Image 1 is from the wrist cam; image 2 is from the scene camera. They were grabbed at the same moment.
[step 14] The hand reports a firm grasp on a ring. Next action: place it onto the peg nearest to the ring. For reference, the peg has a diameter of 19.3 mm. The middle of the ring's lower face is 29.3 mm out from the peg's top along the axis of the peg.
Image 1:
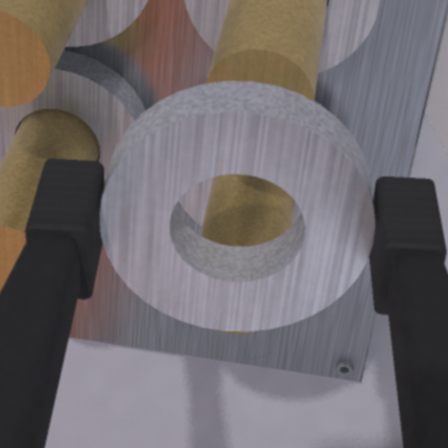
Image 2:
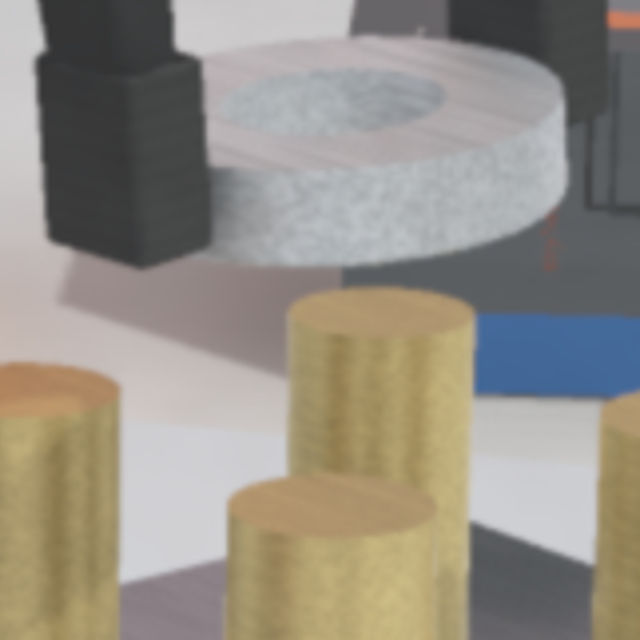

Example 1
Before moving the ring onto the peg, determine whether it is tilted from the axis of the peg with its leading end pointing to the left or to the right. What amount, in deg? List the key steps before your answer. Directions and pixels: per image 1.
Leading end at (239, 195)
10 mm back along its center line: (237, 234)
If it were straight, that would be at (231, 234)
The difference has a component of 5.9 px to the right
At about 6.76 px/mm, that's 5.9 / 6.76 = 0.9 mm
Its back end leans asin(0.9 / 10) = 5° that way, so its leading end points to the left
=> Left, 5 degrees
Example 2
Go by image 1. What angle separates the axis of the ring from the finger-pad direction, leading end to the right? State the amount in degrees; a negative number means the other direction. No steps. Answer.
0
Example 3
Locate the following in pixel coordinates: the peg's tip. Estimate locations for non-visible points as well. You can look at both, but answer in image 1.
(258, 98)
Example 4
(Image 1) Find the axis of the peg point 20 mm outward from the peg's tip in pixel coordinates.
(245, 162)
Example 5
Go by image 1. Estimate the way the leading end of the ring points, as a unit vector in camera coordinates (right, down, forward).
[0.02, -0.62, 0.78]
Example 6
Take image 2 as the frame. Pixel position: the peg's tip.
(332, 505)
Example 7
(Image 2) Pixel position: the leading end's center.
(337, 194)
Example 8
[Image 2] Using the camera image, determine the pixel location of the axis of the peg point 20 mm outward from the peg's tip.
(336, 294)
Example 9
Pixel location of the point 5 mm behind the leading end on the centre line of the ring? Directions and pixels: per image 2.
(335, 141)
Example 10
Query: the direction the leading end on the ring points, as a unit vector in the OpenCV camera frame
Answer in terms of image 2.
[0.06, 0.94, 0.34]
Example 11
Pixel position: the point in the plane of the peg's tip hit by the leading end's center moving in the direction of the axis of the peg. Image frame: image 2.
(331, 505)
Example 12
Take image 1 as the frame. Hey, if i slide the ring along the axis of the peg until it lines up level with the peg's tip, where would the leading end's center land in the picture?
(258, 99)
